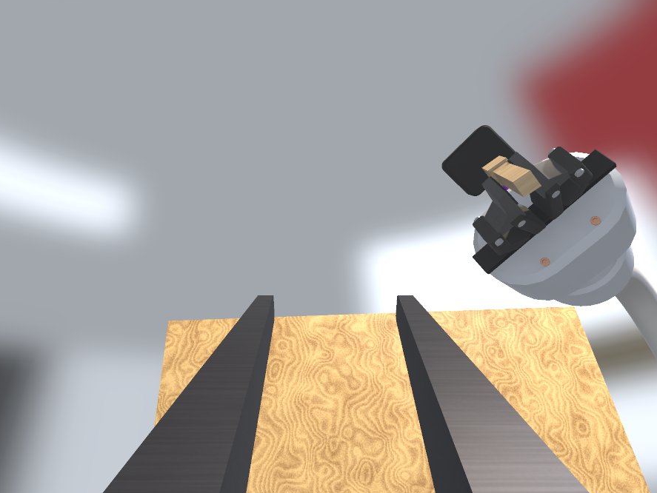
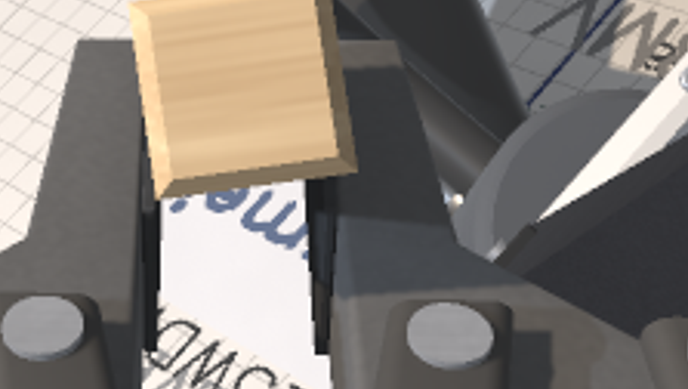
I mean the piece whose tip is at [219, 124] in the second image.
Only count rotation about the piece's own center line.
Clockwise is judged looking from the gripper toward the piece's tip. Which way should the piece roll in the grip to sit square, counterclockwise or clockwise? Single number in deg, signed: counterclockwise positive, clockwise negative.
-9
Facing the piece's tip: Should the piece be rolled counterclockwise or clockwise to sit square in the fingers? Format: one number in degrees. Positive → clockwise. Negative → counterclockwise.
-9
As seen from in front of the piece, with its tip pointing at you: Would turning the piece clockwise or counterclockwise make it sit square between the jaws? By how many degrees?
9° counterclockwise
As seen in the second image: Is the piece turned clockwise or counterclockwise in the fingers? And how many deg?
9° counterclockwise
